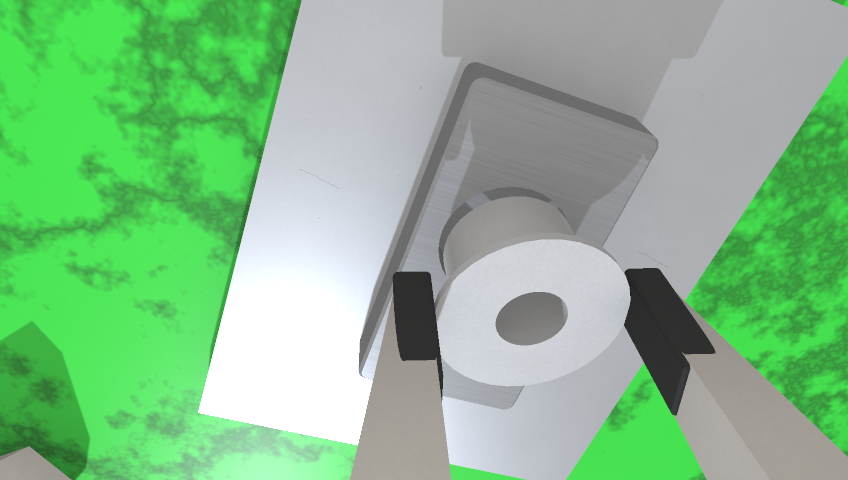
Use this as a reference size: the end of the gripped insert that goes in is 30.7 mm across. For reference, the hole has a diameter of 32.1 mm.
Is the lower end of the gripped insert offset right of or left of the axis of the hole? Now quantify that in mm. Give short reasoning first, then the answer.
Leading end at (507, 251), hole at (504, 247)
Gap along the axis ≈ 3.4 mm
Pushed straight in, it lands at (505, 243)
Its miss has a component of 1.6 px right
Scale that way ≈ 4.19 px/mm
Offset = 1.6 / 4.19 = 0.4 mm
=> Right, 0.4 mm
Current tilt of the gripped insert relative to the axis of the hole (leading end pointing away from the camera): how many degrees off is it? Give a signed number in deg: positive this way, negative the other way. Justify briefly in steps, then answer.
Leading end at (507, 251)
20 mm back along its center line: (528, 309)
If it were straight, that would be at (524, 300)
The difference has a component of 10.2 px away from the camera
At about 3.82 px/mm, that's 10.2 / 3.82 = 2.7 mm
Its rear end leans asin(2.7 / 20) = 8° that way, so its leading end points toward the camera
=> -8
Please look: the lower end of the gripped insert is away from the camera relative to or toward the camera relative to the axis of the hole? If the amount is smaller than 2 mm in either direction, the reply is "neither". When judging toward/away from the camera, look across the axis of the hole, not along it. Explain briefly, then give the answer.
Leading end at (507, 251), hole at (504, 247)
Gap along the axis ≈ 3.4 mm
Pushed straight in, it lands at (505, 243)
Its miss has a component of 3.3 px toward the camera
Scale that way ≈ 3.53 px/mm
Offset = 3.3 / 3.53 = 0.9 mm
=> neither
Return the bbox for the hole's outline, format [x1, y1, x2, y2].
[438, 187, 570, 301]
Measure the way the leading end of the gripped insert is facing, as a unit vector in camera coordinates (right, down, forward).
[-0.11, -0.60, 0.79]
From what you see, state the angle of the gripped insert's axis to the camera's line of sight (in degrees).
40°
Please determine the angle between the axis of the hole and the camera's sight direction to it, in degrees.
32°
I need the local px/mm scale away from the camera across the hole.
3.5
